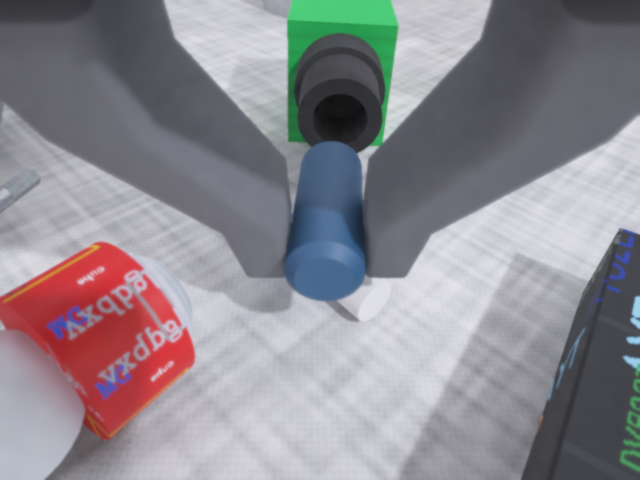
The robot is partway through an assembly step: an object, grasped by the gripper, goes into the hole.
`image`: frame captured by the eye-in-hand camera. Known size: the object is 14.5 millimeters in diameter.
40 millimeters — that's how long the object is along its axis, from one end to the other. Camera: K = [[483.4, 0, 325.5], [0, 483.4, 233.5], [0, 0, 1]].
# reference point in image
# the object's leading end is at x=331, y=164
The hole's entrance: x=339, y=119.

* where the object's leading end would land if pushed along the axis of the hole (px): x=332, y=124
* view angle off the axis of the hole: 27.0 degrees
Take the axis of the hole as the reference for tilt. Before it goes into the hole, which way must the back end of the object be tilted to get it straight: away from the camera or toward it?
The back end must be tilted 2.4° away from the camera.
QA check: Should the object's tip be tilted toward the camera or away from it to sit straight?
The tip should be tilted 2.4° toward the camera.
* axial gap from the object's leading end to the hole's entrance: 20.1 mm
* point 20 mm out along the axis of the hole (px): x=340, y=159
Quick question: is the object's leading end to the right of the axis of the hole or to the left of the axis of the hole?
left
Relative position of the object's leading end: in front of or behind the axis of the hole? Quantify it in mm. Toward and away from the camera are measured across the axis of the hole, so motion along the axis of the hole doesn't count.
1.5 mm behind
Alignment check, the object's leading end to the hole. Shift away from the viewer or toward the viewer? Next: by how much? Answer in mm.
1.5 mm toward
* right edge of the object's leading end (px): x=353, y=165
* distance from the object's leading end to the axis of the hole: 2.5 mm
